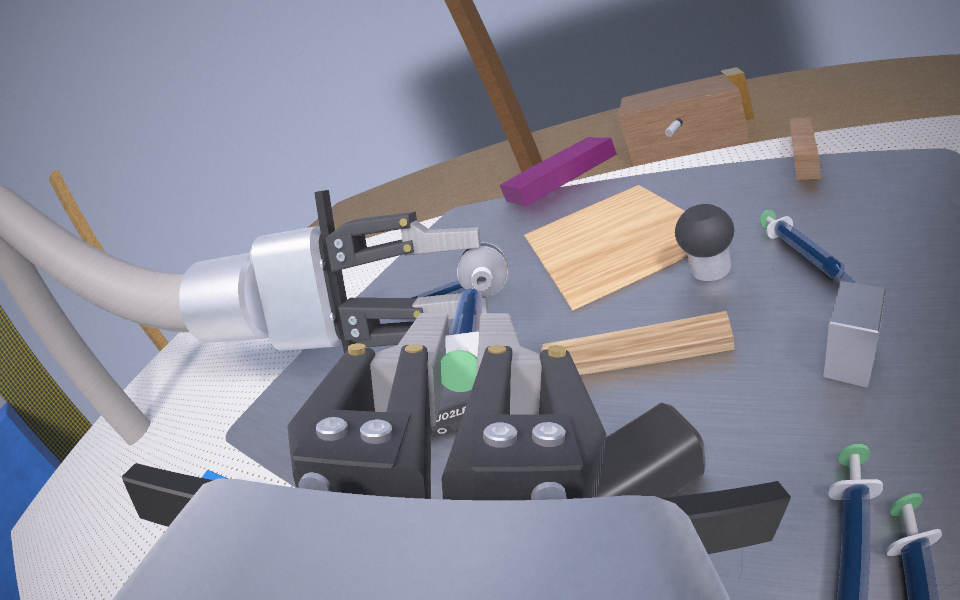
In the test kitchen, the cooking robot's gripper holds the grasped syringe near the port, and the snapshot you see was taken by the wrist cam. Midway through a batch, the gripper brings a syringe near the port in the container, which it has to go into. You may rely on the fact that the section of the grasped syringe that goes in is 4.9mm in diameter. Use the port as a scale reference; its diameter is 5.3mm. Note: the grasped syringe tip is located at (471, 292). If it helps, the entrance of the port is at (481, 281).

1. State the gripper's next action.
Move the syringe 4.3 mm right. Then slide it straight in.
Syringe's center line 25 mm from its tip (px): (469, 307)
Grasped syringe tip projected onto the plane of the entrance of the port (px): (473, 281)
